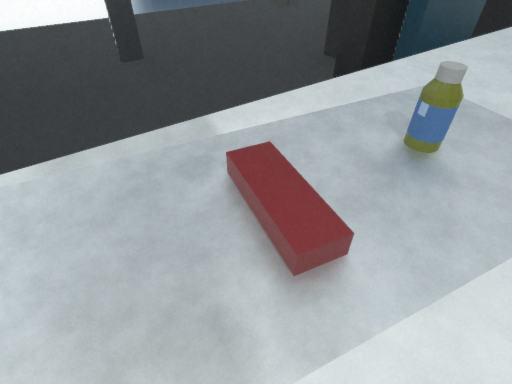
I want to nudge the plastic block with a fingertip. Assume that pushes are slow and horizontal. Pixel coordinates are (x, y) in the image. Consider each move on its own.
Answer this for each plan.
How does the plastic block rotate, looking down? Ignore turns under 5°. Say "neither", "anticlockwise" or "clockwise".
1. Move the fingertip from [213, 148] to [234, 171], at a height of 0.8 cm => neither
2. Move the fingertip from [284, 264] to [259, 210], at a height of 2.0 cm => neither
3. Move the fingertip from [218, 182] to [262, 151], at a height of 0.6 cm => clockwise
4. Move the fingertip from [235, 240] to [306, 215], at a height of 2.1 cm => anticlockwise
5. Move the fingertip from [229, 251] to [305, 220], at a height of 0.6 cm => anticlockwise
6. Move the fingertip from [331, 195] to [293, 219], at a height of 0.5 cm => clockwise
